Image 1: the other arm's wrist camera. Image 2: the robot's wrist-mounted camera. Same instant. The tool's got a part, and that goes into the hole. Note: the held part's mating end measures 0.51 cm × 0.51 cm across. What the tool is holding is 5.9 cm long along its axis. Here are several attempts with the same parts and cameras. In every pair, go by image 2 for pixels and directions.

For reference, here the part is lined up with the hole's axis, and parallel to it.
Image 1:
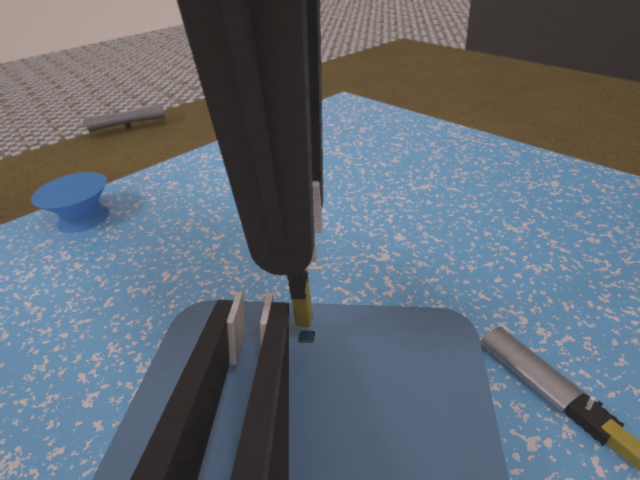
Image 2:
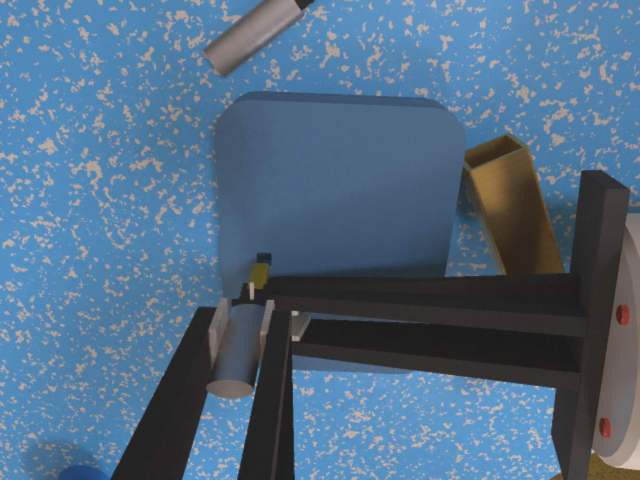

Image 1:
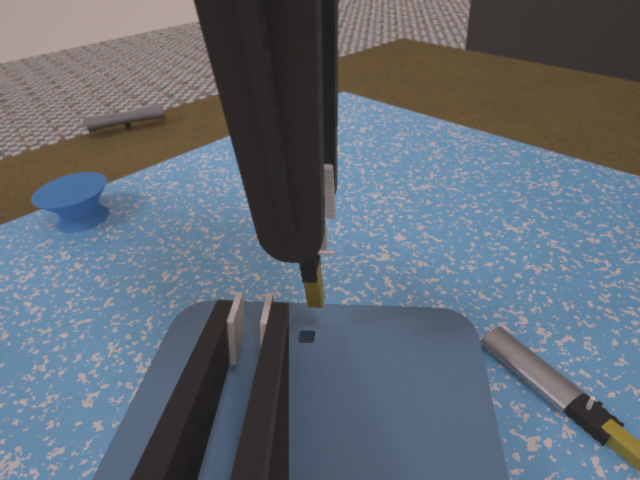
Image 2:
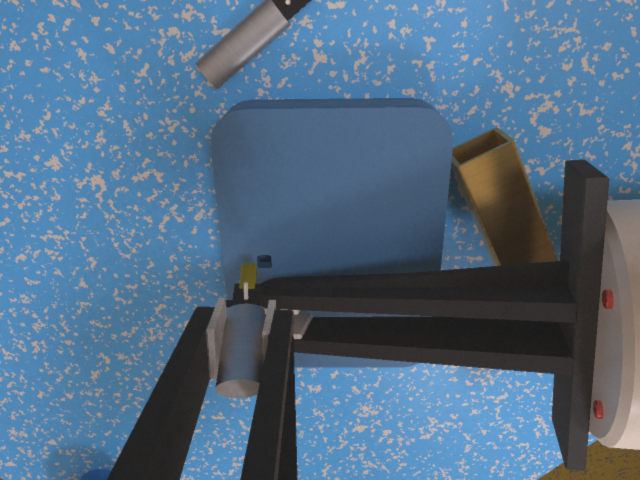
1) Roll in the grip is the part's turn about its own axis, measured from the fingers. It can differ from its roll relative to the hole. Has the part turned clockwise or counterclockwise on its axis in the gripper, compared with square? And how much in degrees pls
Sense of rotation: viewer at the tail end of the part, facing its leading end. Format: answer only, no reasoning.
0 deg

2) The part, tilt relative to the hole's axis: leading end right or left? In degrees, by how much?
6 deg left

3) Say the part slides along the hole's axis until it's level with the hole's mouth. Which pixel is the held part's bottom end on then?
[254, 252]

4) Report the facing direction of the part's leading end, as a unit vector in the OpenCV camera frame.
[-0.09, -0.42, 0.90]

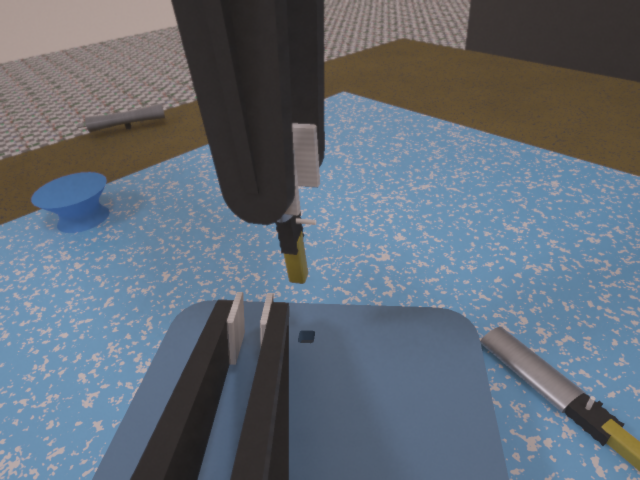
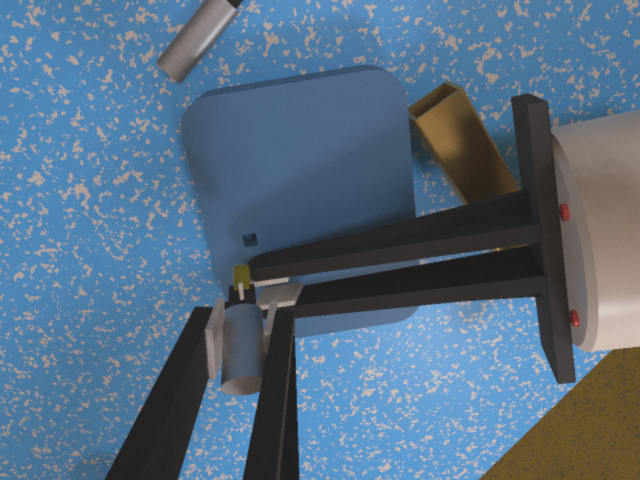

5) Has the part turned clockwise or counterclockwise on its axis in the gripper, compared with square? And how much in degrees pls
4 deg counterclockwise

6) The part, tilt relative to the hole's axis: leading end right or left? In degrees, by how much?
5 deg left

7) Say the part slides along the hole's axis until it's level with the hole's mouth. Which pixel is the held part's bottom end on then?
[247, 240]

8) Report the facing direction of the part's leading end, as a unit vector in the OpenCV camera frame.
[-0.16, -0.40, 0.90]

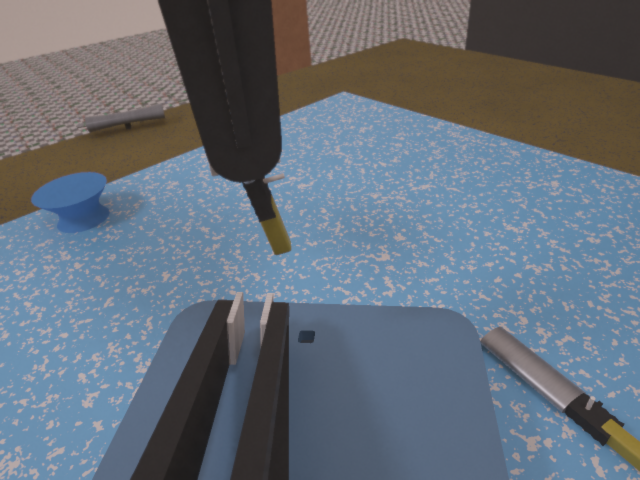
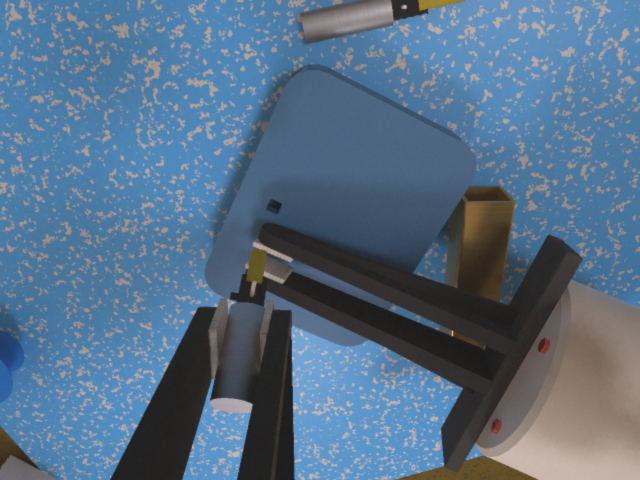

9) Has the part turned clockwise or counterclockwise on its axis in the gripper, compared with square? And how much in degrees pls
11 deg clockwise

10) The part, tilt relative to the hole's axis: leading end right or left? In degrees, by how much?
4 deg left

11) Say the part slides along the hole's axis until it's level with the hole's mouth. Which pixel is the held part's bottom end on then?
[270, 213]

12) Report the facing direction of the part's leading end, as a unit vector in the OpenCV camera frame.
[0.01, -0.59, 0.81]

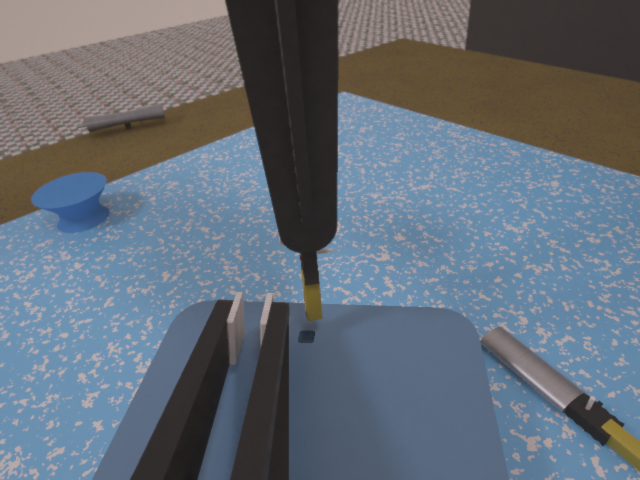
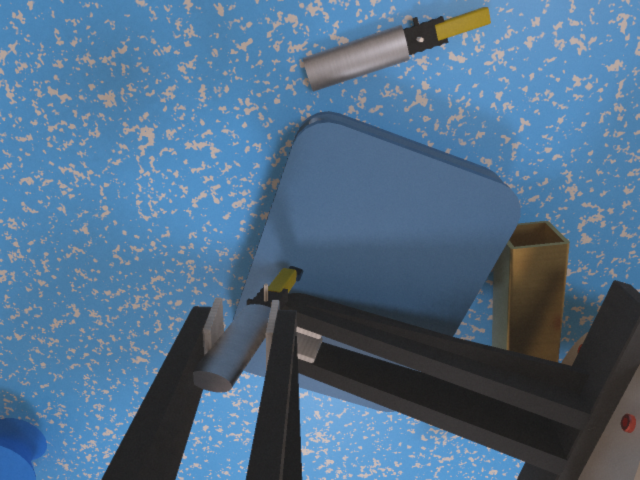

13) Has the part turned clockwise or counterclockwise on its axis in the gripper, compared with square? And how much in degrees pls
0 deg

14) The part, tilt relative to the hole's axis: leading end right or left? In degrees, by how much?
14 deg right

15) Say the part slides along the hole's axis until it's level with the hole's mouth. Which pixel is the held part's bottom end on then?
[290, 265]

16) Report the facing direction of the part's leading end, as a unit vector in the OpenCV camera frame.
[0.26, -0.36, 0.90]
